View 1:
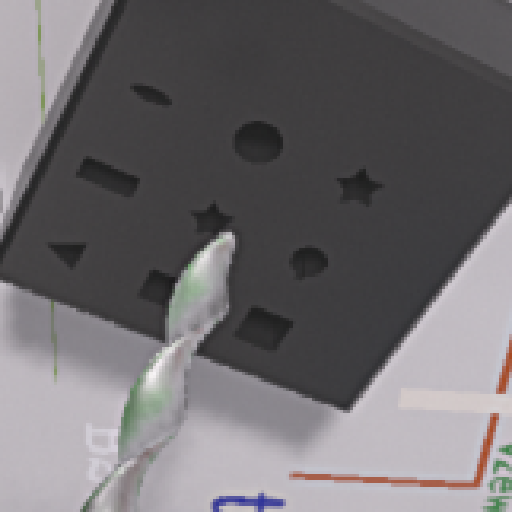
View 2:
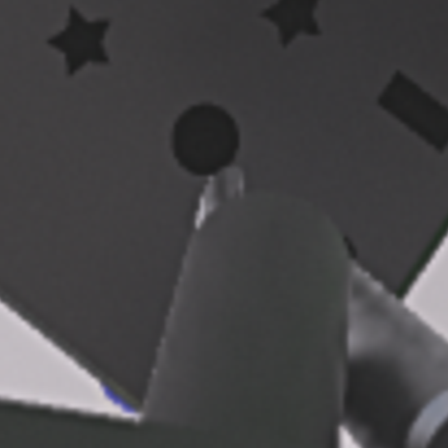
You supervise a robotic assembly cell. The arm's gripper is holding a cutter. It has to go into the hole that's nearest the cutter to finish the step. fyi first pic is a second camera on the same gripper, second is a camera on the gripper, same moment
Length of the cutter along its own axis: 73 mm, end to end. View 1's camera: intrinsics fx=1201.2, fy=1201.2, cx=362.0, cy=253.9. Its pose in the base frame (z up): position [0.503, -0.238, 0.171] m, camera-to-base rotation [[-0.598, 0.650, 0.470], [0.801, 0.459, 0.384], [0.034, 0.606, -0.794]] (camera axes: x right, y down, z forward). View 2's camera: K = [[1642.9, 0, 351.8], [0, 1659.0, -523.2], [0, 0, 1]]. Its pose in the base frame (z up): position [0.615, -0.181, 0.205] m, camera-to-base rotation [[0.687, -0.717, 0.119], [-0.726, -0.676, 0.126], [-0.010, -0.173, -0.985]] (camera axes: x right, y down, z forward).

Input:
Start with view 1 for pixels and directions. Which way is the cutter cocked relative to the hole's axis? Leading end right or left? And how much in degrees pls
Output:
Right, 12°
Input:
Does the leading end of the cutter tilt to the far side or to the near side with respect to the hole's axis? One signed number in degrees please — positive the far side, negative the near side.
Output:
-8
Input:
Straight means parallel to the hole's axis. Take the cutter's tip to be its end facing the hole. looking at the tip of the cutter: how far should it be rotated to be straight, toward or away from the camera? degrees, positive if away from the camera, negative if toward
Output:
+8°
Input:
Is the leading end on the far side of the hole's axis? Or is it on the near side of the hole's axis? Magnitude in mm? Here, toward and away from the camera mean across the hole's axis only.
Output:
Far side, 1 mm
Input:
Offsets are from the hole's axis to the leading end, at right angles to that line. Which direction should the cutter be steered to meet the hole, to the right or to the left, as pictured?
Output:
It should be steered to the right.
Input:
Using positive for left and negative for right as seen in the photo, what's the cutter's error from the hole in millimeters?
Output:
+3 mm
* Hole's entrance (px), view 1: (258, 143)
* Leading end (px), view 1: (221, 249)
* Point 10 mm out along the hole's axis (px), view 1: (255, 184)
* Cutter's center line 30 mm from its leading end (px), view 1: (140, 449)
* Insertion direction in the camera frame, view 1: [-0.03, -0.61, 0.79]
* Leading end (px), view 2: (219, 204)
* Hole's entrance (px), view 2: (205, 139)
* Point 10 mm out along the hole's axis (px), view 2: (194, 163)
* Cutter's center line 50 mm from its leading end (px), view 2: (356, 345)
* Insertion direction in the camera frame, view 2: [0.01, 0.17, 0.98]
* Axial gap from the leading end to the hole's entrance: 24 mm
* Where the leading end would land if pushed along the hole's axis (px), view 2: (240, 142)
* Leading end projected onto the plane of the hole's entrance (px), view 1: (232, 144)
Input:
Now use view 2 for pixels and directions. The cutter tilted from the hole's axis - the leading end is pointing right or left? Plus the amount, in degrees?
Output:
Left, 14°
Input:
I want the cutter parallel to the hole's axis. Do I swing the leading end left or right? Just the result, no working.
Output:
Right
